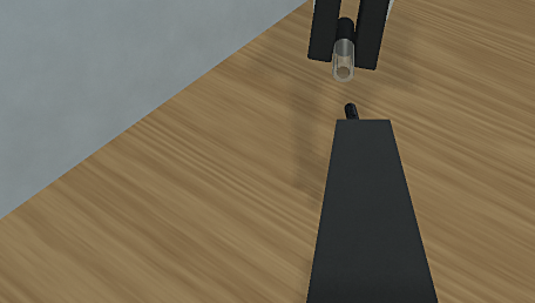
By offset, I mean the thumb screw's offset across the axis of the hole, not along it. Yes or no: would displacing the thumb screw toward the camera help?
Yes
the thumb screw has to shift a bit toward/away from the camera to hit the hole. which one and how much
toward, 2 mm
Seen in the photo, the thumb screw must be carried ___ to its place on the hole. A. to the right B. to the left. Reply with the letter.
B
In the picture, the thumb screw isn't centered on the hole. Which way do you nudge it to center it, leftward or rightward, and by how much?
Leftward, 3 mm
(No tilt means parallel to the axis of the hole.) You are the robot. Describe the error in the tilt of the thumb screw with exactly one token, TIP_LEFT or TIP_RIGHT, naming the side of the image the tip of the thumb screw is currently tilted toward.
TIP_LEFT
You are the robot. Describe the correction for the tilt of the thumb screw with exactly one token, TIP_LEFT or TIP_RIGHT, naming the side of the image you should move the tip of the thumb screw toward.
TIP_RIGHT
